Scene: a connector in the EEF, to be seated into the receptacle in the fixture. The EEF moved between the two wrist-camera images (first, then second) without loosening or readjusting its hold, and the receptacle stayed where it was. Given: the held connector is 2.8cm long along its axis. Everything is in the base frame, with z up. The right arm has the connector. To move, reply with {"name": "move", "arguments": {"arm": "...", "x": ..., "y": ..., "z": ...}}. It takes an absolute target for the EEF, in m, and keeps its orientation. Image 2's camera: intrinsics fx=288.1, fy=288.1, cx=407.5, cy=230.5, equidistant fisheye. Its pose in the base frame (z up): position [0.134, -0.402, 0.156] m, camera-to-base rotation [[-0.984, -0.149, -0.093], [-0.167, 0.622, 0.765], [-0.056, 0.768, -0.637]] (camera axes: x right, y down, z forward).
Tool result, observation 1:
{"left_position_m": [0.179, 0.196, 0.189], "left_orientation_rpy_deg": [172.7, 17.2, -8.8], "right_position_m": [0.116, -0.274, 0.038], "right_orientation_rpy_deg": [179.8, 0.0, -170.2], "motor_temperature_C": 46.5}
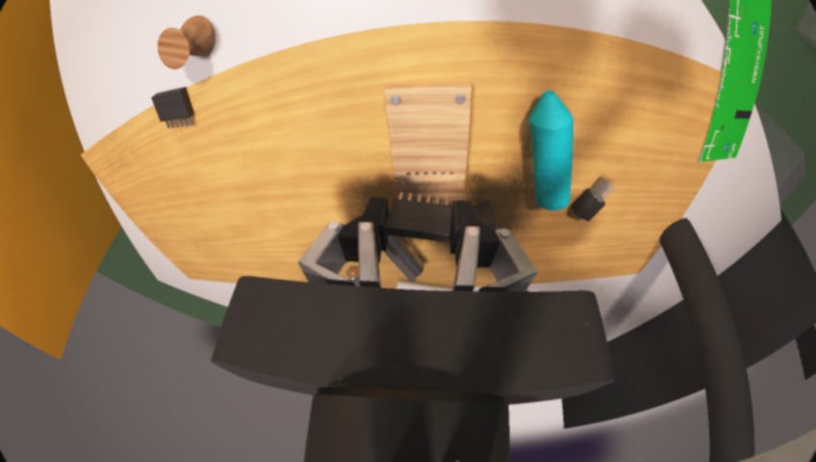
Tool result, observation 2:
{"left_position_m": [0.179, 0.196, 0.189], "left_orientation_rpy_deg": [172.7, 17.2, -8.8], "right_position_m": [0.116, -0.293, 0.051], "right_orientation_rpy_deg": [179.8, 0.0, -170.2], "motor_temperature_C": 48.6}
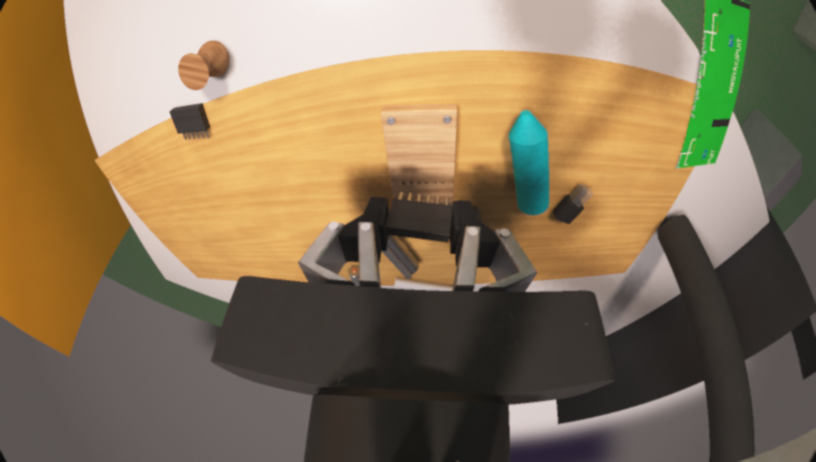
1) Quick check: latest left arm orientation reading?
[172.7, 17.2, -8.8]
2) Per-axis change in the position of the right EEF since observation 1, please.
[0.000, -0.019, 0.013]
